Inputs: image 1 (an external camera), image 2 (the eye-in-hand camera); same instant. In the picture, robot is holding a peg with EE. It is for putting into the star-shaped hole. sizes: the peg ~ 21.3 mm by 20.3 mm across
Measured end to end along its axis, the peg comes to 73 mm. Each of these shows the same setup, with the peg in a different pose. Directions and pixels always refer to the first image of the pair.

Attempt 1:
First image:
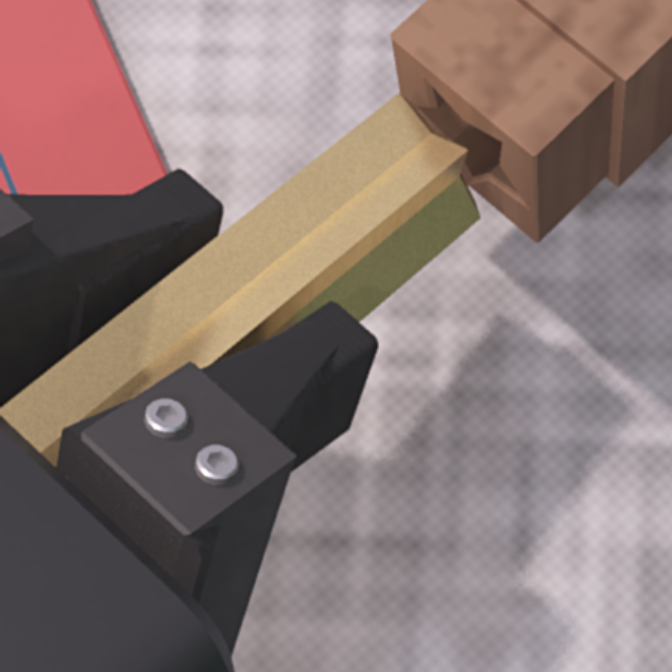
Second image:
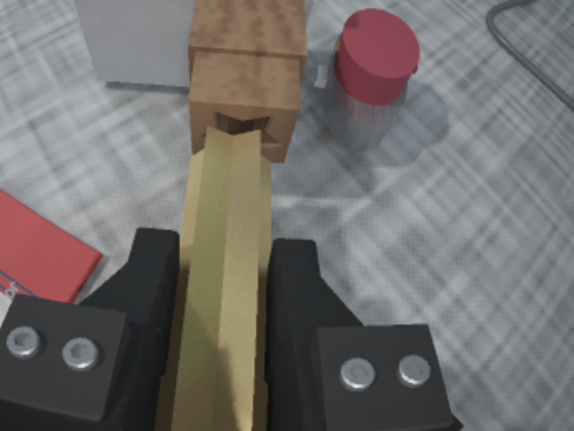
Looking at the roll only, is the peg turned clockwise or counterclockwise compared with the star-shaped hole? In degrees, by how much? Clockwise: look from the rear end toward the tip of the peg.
0.0 degrees
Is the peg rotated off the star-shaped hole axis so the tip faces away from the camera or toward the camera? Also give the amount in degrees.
10.8 degrees away

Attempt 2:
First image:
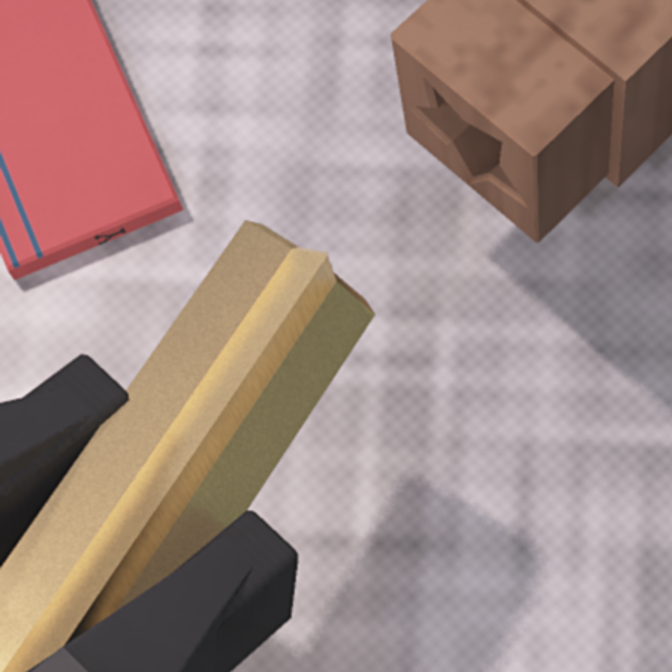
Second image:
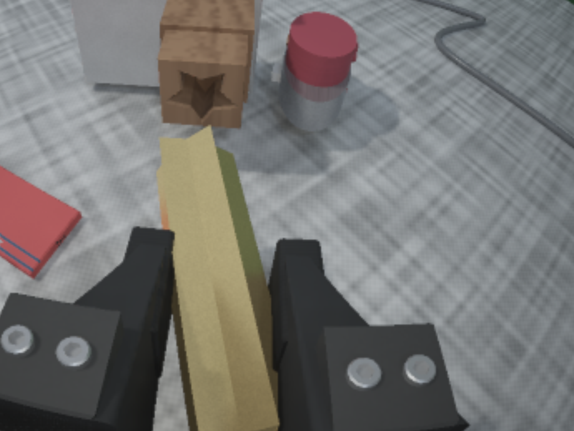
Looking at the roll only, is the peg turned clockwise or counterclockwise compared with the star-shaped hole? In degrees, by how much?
11.2 degrees counterclockwise
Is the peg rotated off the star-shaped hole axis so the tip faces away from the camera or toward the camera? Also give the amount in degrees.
7.8 degrees away
